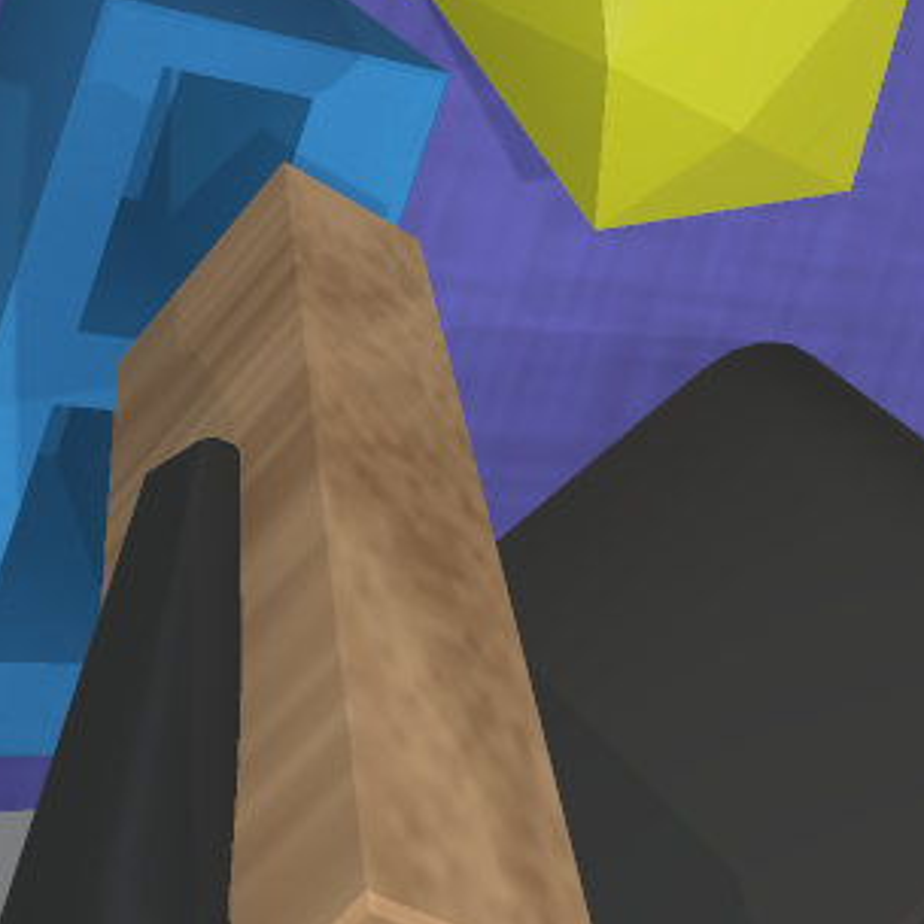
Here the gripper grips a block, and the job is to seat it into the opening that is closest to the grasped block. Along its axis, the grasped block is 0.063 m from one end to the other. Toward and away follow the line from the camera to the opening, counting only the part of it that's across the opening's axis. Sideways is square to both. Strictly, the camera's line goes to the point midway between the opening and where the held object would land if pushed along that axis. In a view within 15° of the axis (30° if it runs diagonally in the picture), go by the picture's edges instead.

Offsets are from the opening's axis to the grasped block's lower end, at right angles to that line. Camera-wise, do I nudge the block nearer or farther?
nearer

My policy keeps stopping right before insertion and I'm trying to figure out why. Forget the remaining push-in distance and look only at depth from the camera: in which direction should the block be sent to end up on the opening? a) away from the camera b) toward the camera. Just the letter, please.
b

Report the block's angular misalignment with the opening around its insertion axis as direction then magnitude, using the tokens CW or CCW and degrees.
CW 14.5

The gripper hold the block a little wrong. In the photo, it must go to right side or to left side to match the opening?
Left side

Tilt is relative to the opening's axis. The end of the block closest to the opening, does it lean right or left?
It leans right.

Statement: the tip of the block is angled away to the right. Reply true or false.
true

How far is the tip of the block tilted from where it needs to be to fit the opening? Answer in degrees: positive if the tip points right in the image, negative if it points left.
+19.4°
